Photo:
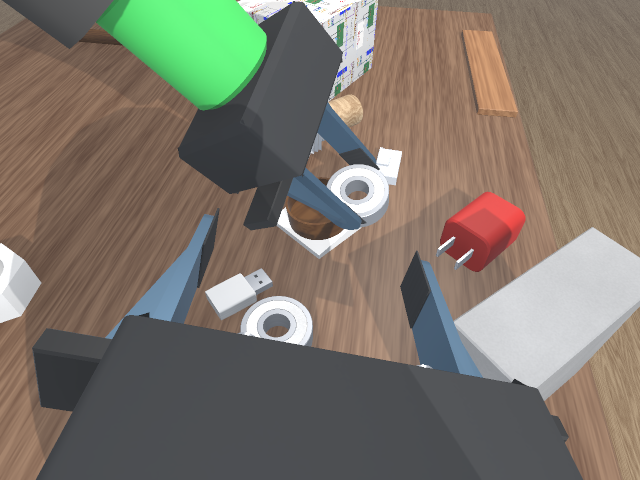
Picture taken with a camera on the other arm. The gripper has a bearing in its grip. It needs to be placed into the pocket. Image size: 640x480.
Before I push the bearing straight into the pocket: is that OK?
No. Swing the bearing's tail end 2° right and 10° away from the camera, pivoting on its leading end. Move the bearing 24.4 mm left and 7.4 mm away from the camera. Then guide it straight in.
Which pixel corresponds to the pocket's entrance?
(317, 200)
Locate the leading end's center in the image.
(358, 200)
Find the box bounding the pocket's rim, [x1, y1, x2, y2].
[287, 178, 346, 223]
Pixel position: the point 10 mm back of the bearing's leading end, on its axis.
(357, 191)
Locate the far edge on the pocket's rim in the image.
(316, 178)
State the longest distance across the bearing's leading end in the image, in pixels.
61 px
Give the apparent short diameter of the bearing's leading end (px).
52 px
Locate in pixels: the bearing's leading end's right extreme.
(388, 197)
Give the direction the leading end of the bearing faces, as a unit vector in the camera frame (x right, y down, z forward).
[0.13, 0.45, 0.88]
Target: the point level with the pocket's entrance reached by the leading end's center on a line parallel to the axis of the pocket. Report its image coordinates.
(358, 205)
